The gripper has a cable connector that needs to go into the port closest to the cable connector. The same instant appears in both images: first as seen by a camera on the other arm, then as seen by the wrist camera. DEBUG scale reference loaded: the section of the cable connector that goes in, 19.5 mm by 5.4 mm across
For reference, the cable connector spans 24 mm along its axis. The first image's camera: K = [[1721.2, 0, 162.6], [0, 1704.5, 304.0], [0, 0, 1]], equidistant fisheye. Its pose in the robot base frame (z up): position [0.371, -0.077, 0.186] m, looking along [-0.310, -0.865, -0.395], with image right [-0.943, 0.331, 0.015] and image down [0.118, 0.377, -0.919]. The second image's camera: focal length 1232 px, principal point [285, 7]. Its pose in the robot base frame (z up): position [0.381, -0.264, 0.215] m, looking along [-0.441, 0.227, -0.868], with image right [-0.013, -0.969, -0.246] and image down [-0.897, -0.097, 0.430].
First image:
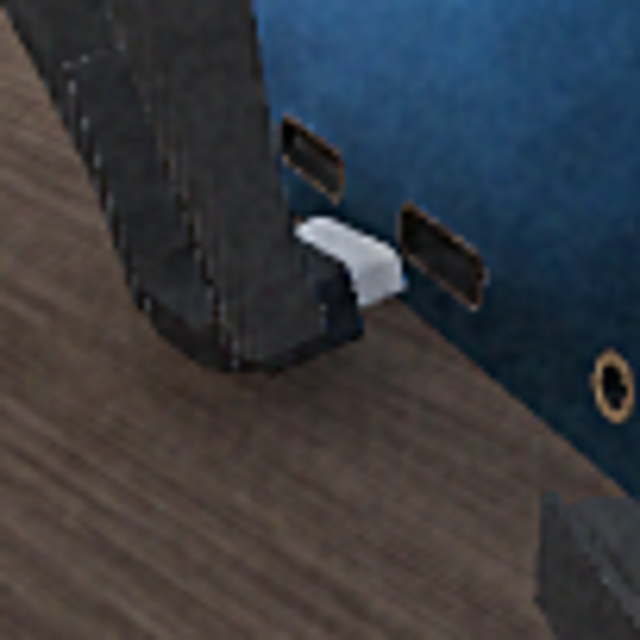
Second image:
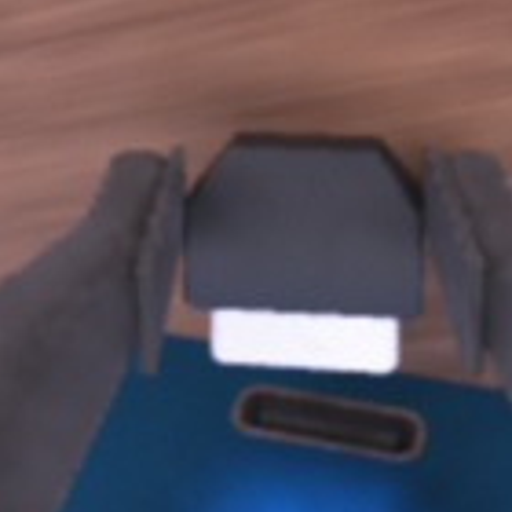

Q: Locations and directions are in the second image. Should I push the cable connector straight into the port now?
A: No. Tilt the cable connector's rear end 15° toward the viewer, pivoting on its leading end. Turn it 7° clockwise, as seen from its rear end. Shift the cable connector 3 mm to the right and 2 mm away from the viewer. Then push it straight in.
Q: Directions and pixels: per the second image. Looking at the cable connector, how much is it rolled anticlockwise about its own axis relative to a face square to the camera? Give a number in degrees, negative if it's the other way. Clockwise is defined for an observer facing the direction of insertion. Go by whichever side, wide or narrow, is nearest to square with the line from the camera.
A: -6
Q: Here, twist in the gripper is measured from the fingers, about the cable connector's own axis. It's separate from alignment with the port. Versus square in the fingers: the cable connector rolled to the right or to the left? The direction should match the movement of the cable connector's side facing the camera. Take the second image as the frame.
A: Left
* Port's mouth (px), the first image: [440, 253]
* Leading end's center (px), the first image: [362, 251]
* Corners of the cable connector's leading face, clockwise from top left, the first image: [320, 212], [397, 249], [408, 293], [331, 253]
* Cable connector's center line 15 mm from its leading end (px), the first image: [245, 299]
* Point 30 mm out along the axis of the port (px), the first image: [200, 282]
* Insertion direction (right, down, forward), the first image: [0.94, -0.12, 0.31]
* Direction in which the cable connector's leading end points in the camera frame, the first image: [0.90, -0.37, 0.24]
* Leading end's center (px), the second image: [304, 355]
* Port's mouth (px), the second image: [327, 421]
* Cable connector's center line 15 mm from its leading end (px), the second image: [305, 222]
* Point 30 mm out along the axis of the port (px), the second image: [329, 200]
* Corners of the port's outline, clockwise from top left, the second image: [248, 388], [420, 418], [412, 458], [234, 425]
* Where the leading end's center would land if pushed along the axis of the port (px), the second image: [304, 433]
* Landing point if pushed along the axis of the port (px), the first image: [450, 241]
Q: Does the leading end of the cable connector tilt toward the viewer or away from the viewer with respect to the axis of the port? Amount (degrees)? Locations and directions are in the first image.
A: 3° toward
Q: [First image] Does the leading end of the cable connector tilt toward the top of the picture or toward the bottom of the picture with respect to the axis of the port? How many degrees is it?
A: 15° up
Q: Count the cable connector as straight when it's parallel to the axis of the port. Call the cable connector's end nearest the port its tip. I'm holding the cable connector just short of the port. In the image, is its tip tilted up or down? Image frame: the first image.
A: Up
